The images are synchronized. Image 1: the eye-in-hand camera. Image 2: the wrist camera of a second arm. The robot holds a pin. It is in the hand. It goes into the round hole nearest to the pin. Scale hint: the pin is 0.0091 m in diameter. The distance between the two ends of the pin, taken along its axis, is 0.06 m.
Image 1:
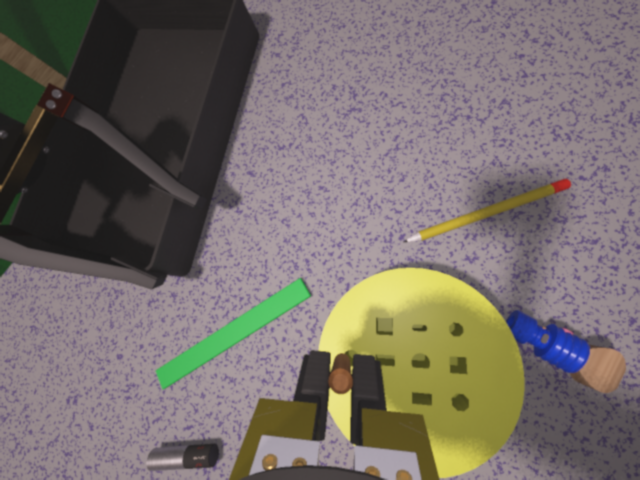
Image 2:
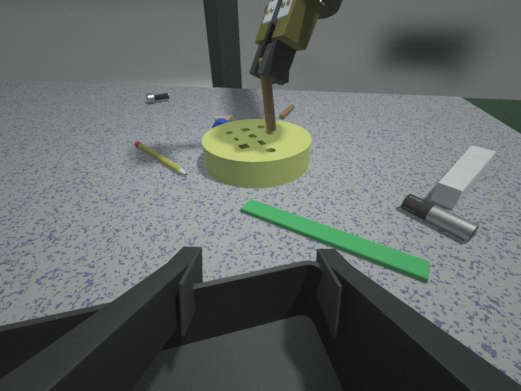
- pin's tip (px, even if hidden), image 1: (341, 361)
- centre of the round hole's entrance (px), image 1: (351, 357)
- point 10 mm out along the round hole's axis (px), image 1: (348, 360)
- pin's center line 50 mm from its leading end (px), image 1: (340, 377)
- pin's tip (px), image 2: (271, 131)
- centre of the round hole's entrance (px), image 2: (271, 150)
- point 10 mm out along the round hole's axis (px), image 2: (271, 140)
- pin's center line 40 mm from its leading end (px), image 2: (266, 84)
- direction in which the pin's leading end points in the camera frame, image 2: [0.12, 0.87, 0.48]
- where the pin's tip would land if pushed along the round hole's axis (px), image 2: (271, 151)
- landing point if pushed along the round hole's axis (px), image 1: (346, 355)
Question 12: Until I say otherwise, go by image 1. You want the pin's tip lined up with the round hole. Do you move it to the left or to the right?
right
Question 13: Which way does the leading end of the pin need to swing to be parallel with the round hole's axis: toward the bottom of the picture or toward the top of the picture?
up
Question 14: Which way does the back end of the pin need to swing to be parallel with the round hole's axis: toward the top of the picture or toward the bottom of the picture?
down
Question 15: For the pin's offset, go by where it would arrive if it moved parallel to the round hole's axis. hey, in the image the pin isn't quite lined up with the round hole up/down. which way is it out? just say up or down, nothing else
up
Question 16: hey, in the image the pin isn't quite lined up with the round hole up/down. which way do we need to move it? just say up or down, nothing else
down
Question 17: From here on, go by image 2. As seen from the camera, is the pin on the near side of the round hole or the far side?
near
